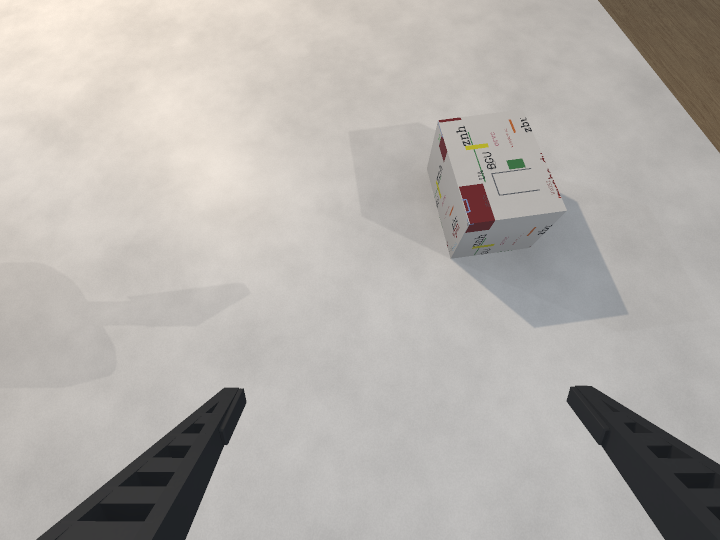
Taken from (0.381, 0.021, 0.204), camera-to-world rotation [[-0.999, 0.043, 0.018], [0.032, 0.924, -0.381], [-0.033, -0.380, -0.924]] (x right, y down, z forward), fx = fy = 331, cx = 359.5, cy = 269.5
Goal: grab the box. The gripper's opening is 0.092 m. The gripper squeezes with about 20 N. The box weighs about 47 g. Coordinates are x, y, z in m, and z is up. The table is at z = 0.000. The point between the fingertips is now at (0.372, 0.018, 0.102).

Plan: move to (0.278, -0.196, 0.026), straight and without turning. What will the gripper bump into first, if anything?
Nothing
